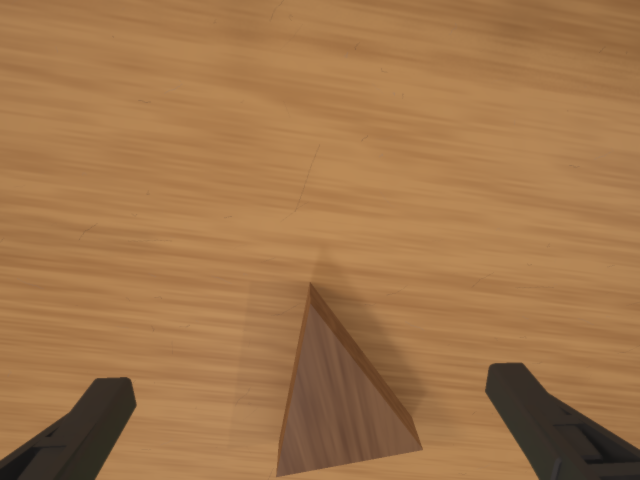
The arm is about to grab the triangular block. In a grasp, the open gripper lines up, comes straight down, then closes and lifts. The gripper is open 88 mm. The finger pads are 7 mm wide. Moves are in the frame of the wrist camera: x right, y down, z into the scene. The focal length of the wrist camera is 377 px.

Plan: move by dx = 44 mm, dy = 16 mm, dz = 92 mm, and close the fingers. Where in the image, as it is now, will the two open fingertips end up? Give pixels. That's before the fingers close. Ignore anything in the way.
(316, 349) and (493, 342)

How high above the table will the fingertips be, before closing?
8 mm

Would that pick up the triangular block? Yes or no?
No
